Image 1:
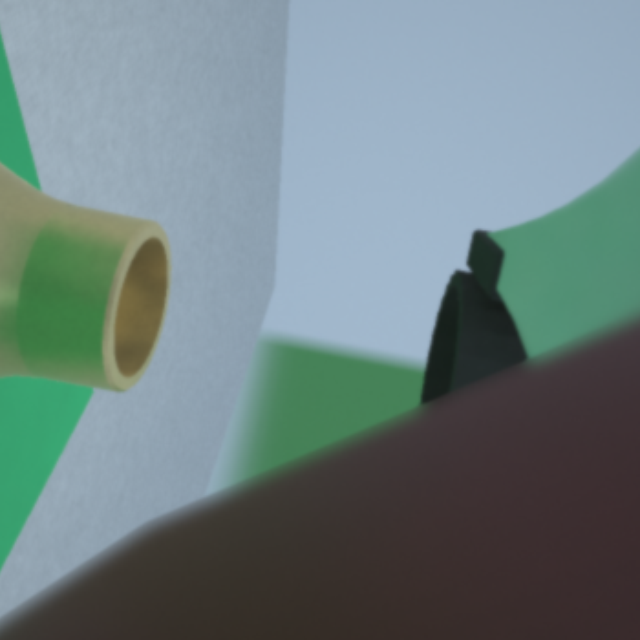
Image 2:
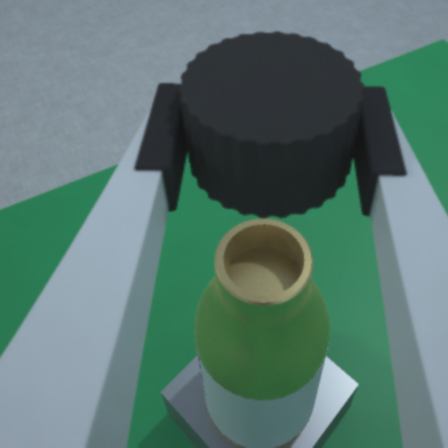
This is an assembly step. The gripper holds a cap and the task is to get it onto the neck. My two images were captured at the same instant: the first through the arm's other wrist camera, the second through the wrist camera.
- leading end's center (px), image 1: [436, 377]
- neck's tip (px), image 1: [143, 307]
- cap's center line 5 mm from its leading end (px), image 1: [464, 382]
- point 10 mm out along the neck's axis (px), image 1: [197, 318]
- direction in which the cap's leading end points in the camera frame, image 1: [-0.98, -0.18, -0.05]
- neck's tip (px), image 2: [263, 257]
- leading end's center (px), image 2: [270, 153]
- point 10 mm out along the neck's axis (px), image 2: [264, 240]
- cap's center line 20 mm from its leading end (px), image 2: [271, 87]
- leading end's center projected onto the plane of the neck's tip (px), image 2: [266, 273]
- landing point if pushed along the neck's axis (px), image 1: [131, 318]
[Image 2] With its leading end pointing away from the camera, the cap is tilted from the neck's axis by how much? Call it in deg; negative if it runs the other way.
-1
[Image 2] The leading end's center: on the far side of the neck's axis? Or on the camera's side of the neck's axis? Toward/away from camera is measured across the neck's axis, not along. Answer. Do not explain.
camera's side
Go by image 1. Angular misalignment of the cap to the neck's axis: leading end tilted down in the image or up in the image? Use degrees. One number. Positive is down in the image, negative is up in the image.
1
